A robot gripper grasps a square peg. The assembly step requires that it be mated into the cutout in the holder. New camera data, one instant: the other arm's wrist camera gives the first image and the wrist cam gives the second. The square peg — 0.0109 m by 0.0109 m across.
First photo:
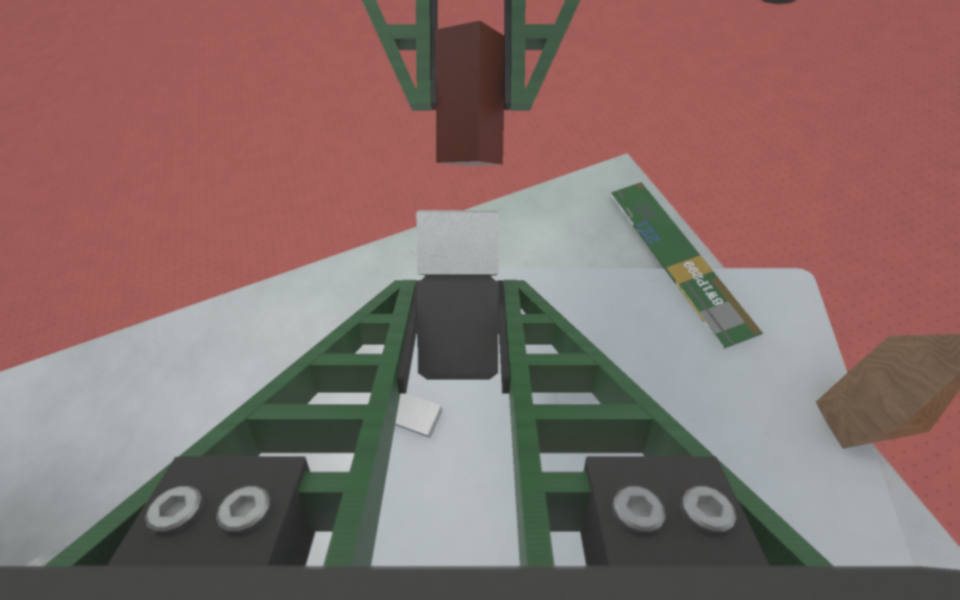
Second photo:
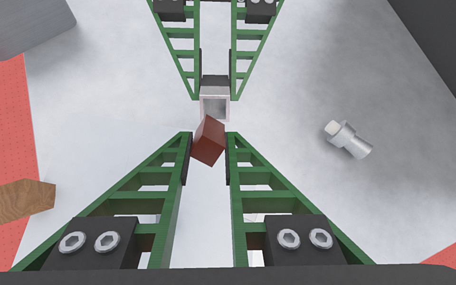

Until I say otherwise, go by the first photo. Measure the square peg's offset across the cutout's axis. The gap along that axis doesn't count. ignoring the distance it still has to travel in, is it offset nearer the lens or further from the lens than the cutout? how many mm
further from the lens, 4 mm

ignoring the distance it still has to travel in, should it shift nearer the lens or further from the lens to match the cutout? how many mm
nearer the lens, 4 mm

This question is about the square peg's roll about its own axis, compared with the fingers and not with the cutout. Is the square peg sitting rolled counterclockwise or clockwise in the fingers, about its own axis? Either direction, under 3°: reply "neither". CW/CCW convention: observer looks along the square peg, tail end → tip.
clockwise

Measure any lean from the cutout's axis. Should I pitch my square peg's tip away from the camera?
No.

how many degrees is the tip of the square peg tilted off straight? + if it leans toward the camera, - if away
-10°

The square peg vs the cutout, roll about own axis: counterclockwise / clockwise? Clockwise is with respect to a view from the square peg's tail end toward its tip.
clockwise

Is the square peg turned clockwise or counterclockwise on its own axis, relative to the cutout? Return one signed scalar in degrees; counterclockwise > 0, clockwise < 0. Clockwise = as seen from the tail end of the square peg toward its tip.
-31

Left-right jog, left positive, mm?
2 mm

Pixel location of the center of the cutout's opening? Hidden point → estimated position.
[459, 216]

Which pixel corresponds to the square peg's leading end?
[470, 163]

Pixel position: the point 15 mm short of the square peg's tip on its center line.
[470, 92]

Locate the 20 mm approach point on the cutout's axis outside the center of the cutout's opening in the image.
[459, 122]

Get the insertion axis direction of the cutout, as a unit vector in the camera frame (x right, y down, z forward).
[0.00, 1.00, 0.03]

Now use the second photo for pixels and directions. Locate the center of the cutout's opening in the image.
[214, 109]

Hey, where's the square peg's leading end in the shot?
[210, 127]

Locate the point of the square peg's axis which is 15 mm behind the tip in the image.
[208, 139]

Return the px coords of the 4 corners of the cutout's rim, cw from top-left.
[202, 98], [226, 98], [225, 119], [203, 119]

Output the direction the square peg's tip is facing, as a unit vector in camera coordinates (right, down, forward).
[-0.03, -0.42, 0.91]

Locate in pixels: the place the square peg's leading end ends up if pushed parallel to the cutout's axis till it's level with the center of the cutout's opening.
[210, 116]

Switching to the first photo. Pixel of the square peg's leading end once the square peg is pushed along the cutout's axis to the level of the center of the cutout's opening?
[470, 219]
